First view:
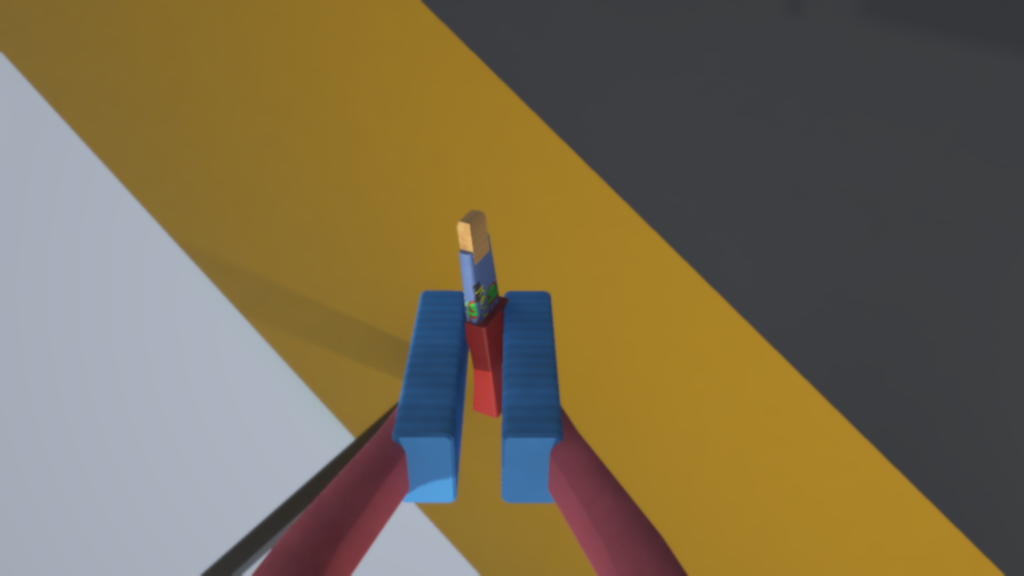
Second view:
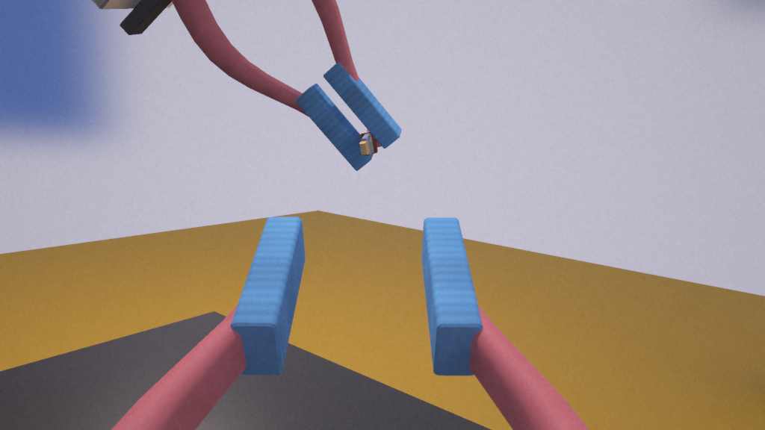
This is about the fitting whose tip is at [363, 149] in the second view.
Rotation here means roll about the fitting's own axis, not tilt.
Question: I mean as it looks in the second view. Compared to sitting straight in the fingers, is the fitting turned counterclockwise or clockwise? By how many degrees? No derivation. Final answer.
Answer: clockwise, 29°

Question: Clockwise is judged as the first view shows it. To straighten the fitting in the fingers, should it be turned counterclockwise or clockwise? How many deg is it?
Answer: counterclockwise, 29°

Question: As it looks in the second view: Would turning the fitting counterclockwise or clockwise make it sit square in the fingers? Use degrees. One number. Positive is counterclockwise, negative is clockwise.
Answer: 29

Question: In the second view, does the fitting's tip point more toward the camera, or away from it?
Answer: toward
